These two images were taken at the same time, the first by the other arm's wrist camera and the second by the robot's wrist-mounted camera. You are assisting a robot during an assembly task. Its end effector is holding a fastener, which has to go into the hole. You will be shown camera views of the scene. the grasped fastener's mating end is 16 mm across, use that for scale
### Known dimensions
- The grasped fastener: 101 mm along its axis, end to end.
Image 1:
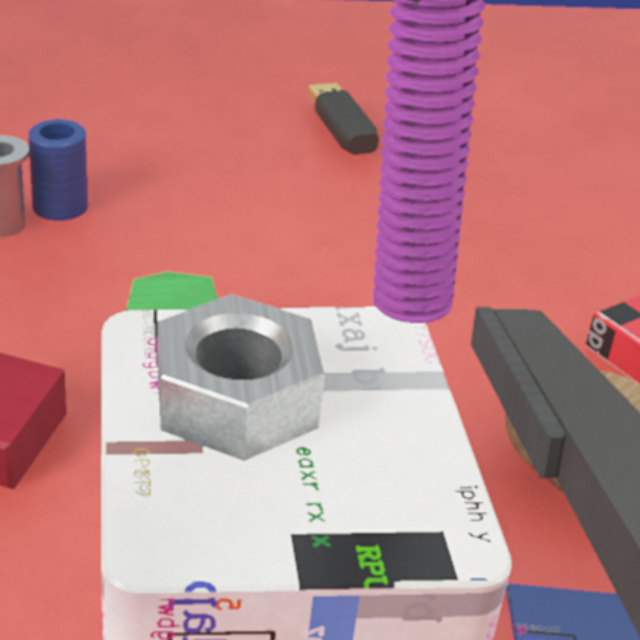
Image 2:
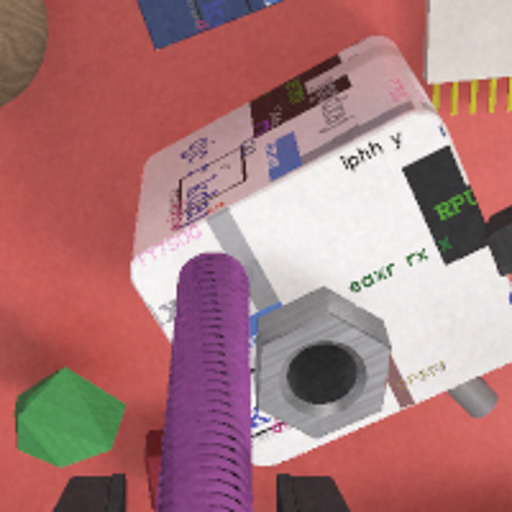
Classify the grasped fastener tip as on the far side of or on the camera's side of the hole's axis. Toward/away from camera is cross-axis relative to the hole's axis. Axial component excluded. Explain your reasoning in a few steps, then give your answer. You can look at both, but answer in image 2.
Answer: Image 2: tip at [213, 282], hole at [322, 379]
Image 1: tip at [412, 303], hole at [238, 345]
Let g be the gap along the axis, d the offset away from image 2's camera, and s the offset to the right in image 2
s ≈ -22.0 mm
In image 2 it looks -25.3 mm out along the axis: 0.53 g + 0.85 d + 0.07 s = -25.3
In image 1 it looks 10.4 mm out along the axis: 0.79 g + 0.14 d - 0.59 s = 10.4
Solving: g = 1.9 mm, d = -29.1 mm
Answer: camera's side
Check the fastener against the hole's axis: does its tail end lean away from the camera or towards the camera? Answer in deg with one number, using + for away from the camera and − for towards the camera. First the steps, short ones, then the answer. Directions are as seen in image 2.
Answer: If it were straight, the fastener would be seen about 26° from end-on
It's seen about 30° from end-on
Its tail end leans 30 - 26 = 4° away from the camera, so its tip points towards the camera
Answer: 4
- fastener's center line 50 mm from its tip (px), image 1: [432, 63]
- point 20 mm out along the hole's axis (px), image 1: [244, 258]
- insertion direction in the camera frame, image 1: [0.00, 0.82, 0.57]
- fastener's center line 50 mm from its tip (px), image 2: [208, 420]
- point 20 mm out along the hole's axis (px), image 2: [331, 426]
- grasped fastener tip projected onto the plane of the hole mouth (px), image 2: [213, 278]
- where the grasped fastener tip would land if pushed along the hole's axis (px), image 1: [411, 311]
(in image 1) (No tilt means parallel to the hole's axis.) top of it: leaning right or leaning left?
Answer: left
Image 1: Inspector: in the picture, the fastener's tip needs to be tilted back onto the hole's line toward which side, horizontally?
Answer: Left
